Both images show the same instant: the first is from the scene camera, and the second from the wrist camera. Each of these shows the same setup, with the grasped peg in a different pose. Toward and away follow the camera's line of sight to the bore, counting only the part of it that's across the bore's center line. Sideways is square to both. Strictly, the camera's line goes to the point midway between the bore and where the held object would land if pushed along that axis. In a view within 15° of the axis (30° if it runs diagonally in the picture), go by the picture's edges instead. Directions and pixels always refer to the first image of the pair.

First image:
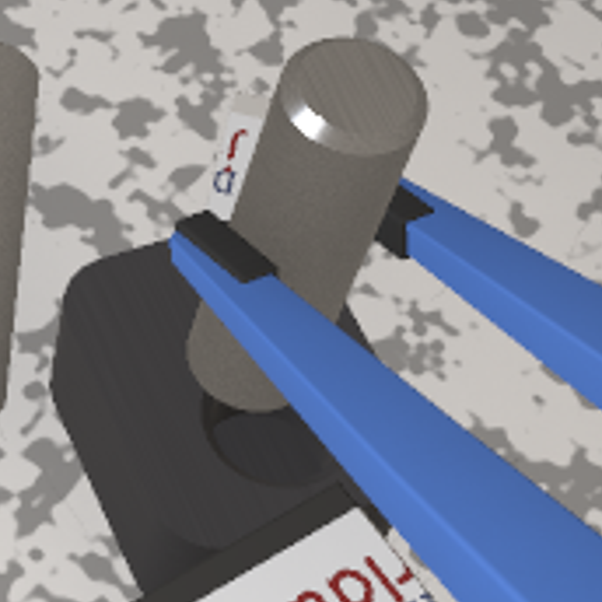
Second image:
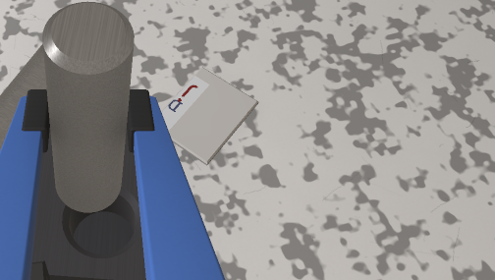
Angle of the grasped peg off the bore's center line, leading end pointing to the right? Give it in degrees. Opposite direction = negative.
-2
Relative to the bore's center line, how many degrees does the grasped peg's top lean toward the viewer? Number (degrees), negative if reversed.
-2
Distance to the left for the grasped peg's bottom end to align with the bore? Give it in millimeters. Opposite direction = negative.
-7.4
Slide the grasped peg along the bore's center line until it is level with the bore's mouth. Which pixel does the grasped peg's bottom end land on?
[236, 393]

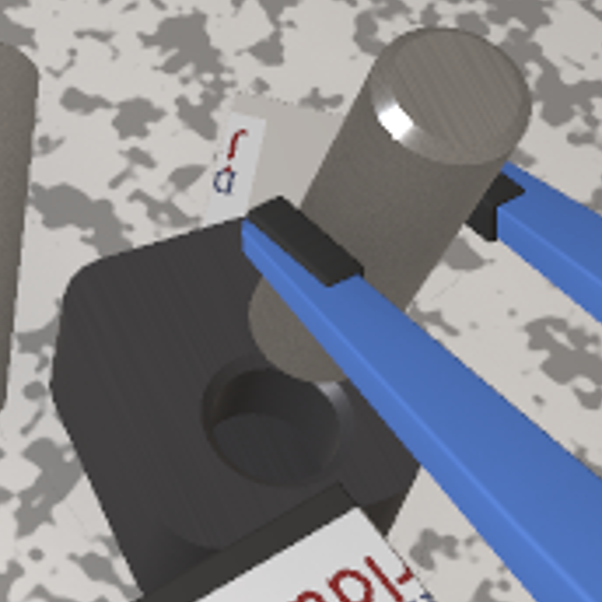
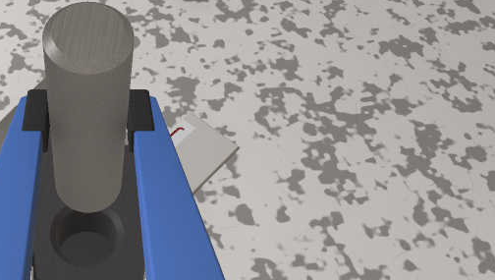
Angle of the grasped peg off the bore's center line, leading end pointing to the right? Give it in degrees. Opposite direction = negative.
-5
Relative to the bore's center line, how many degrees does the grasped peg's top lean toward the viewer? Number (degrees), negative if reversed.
4
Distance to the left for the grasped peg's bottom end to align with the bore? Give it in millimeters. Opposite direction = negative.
0.2
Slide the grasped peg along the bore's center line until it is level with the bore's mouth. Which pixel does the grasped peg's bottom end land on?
[279, 417]

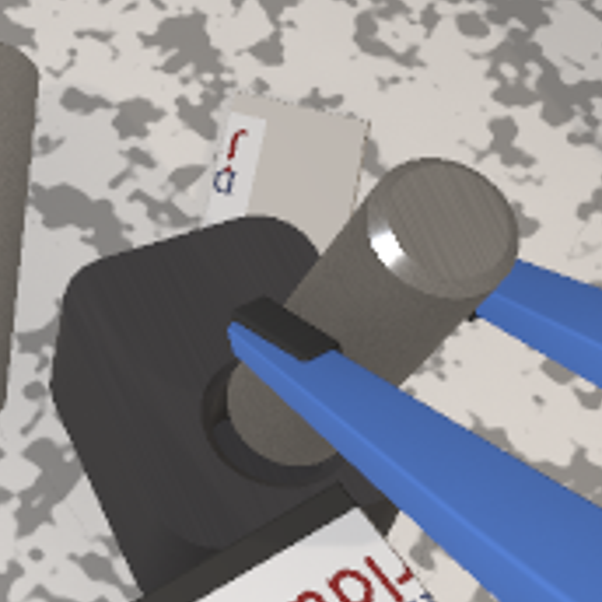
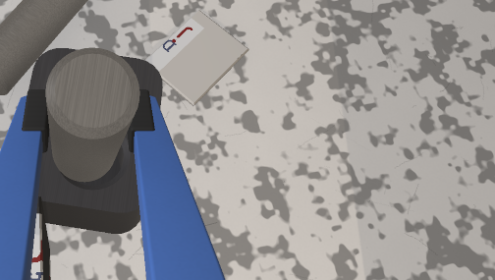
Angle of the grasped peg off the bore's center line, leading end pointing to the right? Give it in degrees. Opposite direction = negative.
-8
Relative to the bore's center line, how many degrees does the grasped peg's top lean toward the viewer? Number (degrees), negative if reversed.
5
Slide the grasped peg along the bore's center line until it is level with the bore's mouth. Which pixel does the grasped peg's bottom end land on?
[274, 442]

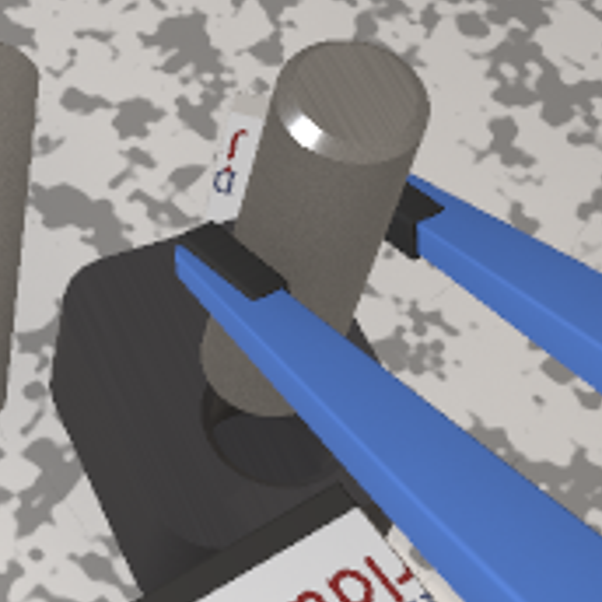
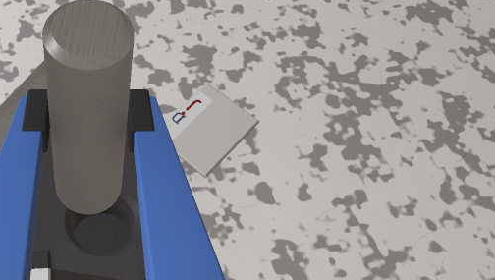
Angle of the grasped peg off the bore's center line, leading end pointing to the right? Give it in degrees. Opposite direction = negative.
0
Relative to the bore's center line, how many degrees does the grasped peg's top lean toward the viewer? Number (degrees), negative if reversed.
0
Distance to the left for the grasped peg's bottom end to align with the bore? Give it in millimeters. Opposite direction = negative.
-4.8
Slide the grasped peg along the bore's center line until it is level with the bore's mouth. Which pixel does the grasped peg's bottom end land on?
[245, 419]

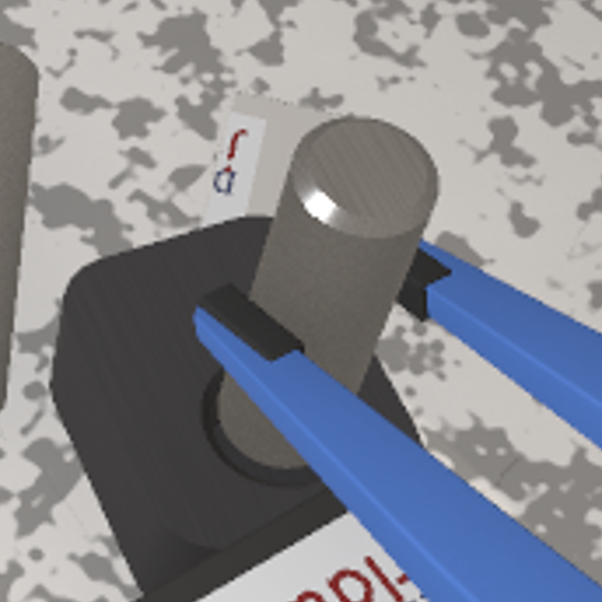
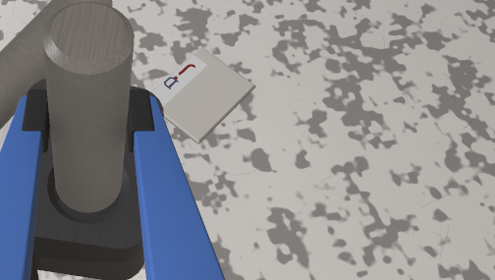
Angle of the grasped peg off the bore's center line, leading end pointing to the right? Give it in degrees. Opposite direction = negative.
0
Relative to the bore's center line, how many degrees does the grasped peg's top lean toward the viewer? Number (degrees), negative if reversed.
0
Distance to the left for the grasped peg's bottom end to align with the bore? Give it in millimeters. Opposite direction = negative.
0.0
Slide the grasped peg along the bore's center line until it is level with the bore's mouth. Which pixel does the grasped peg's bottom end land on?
[277, 418]
